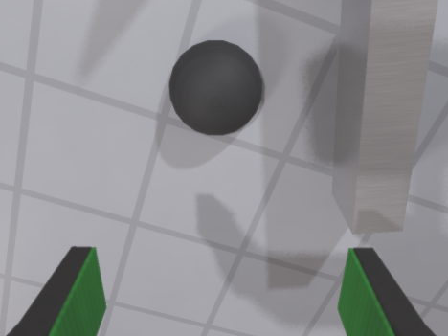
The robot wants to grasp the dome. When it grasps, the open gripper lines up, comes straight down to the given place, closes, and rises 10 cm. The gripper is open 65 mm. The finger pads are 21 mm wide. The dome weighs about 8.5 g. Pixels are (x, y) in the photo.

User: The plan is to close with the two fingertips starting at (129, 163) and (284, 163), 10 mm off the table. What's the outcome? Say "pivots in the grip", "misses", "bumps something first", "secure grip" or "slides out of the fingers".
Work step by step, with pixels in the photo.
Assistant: Way in: clear.
Between the pads: nothing. They close 2 mm to the side of it.
Answer: misses
